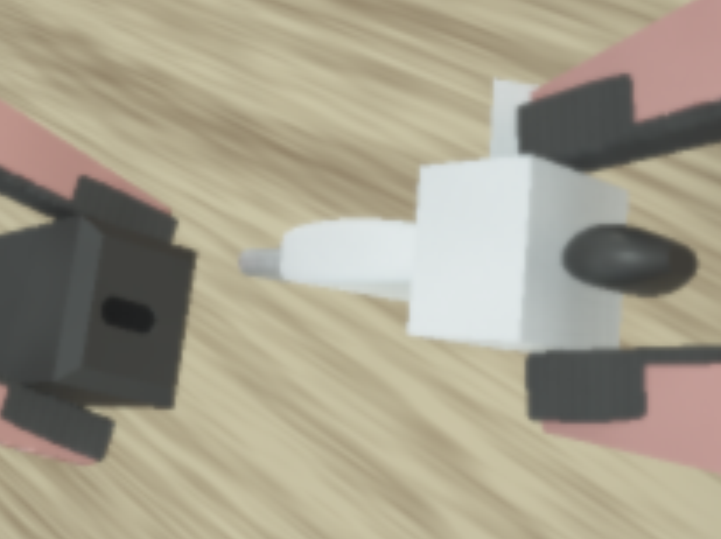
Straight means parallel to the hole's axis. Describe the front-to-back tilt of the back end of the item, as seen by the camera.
Leaning away from the camera

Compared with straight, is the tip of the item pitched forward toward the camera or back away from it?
The tip is pitched forward toward the camera.

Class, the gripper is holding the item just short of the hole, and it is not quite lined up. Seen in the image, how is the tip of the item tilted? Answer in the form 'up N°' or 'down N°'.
up 4°

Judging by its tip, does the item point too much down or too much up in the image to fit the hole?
up

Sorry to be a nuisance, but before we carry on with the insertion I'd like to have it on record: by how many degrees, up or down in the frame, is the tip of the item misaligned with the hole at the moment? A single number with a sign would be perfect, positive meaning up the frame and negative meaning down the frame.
+4°

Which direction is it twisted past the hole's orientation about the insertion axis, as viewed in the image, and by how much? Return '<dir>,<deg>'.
counterclockwise,7

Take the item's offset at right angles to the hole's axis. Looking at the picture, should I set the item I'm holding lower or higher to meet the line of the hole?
lower

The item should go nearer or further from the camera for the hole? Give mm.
Nearer, 1.5 mm.
